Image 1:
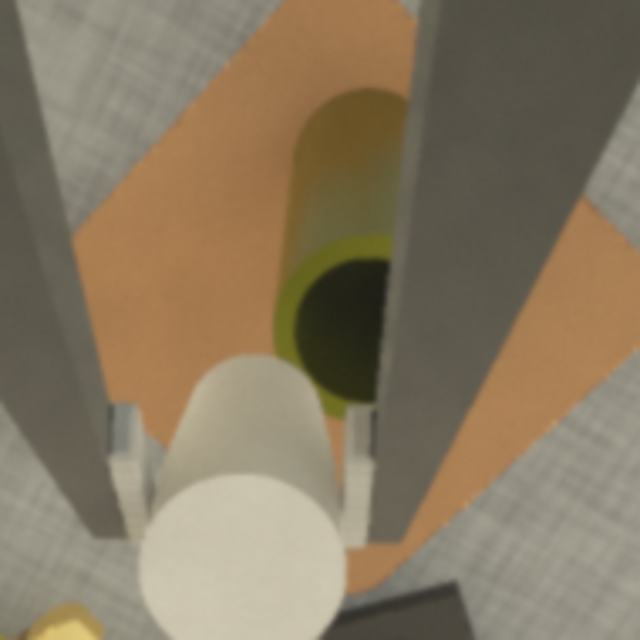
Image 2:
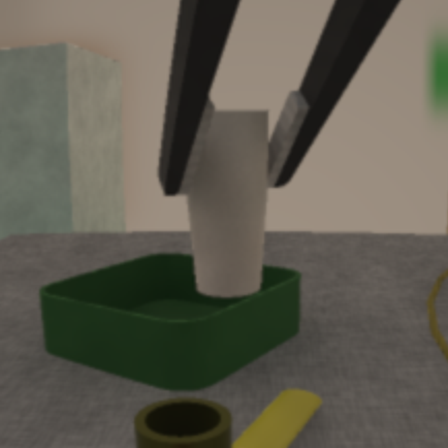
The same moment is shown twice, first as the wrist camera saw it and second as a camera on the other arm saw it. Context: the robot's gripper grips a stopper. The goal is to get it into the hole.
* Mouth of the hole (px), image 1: [369, 331]
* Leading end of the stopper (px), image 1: [255, 419]
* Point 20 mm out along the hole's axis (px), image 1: [369, 398]
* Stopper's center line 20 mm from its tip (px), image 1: [248, 500]
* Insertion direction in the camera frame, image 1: [0.04, -0.52, 0.86]
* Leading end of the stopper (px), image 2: [228, 287]
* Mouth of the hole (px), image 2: [182, 418]
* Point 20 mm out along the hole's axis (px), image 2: [178, 327]
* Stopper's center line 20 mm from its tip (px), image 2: [226, 187]
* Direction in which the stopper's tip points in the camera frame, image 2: [0.01, 0.95, 0.32]
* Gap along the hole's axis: 26.9 mm
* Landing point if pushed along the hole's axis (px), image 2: [230, 409]
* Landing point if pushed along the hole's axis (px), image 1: [267, 328]
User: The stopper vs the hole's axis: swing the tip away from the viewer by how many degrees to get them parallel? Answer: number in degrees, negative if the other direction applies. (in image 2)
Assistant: -1
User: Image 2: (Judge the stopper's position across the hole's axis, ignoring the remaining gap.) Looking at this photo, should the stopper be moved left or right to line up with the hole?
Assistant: It should be moved left.
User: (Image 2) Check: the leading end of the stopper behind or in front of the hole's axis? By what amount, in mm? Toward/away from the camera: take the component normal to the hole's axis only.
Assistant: 3.8 mm behind
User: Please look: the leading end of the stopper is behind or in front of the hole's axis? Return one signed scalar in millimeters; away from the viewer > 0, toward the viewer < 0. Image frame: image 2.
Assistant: 3.8
